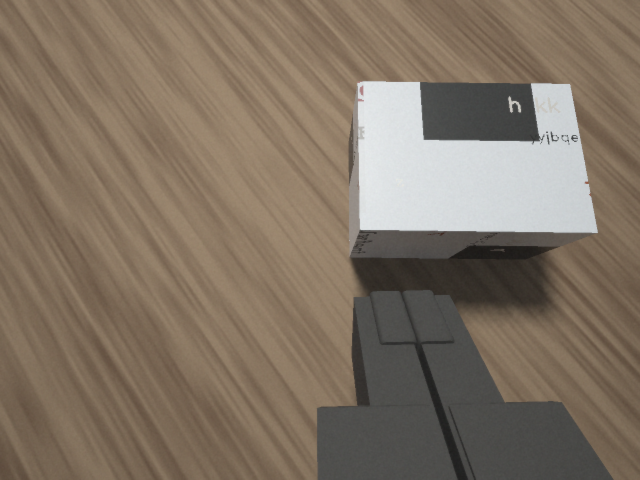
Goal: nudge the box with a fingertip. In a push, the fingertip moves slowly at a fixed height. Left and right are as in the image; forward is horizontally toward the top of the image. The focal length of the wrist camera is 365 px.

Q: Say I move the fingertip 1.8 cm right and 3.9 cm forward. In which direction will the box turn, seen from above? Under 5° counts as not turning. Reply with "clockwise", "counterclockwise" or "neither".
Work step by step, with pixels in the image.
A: The push goes from (397, 324) to (445, 204).
In the image, it goes mostly up.
The center of mass is at (449, 178). Projected to the push's height, it's at (465, 159).
The push's line passes through the center of mass.
Pushing up, through the center of mass, slides it with almost no turn.
Answer: neither

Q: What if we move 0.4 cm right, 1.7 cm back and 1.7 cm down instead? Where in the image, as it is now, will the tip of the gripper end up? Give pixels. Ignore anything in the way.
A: (402, 375)

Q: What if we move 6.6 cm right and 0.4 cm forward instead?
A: (608, 311)

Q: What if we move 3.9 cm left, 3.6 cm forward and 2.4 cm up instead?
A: (262, 185)
